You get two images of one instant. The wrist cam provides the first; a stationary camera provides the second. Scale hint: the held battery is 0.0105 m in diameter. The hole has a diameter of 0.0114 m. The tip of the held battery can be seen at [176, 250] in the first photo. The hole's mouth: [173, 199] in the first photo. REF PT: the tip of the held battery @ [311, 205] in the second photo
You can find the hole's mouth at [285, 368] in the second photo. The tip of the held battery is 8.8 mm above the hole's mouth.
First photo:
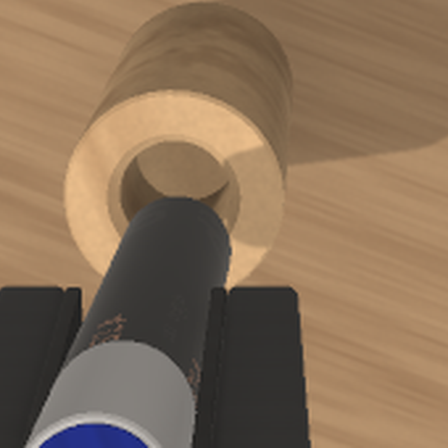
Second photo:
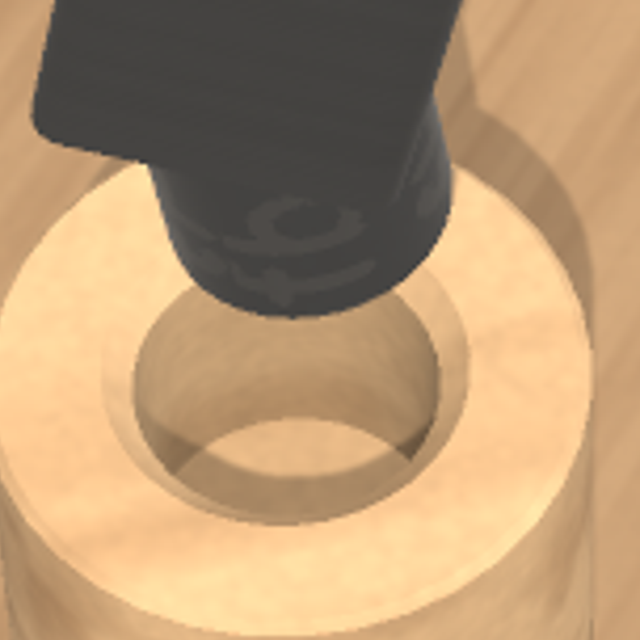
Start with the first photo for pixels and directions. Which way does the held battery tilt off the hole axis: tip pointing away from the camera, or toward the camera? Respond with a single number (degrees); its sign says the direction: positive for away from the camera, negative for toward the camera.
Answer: 7
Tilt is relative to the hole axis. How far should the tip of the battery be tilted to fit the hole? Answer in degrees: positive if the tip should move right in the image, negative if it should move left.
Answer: -2°
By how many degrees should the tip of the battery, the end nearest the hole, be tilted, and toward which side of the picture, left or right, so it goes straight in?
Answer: 2° to the left
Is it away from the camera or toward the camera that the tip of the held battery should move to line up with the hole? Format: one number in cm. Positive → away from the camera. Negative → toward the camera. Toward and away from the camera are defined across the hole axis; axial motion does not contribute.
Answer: -0.1
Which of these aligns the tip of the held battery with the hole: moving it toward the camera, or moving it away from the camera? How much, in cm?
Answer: 0.1 cm toward
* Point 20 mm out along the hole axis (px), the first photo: [145, 300]
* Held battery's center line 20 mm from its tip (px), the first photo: [147, 338]
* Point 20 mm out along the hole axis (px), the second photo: [264, 51]
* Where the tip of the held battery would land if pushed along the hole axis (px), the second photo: [319, 340]
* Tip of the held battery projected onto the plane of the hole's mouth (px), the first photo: [187, 208]
